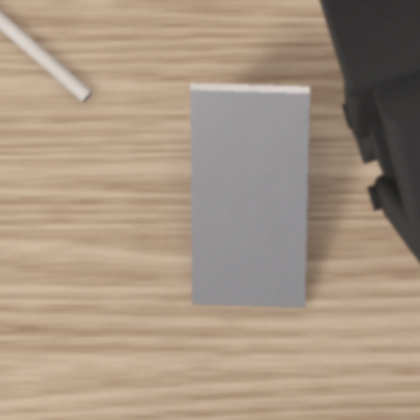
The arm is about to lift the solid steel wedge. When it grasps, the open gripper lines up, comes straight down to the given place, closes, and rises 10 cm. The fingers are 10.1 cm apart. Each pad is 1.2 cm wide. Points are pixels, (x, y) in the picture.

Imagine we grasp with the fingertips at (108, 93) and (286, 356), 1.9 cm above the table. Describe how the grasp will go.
It slips out of the fingers as they lift.
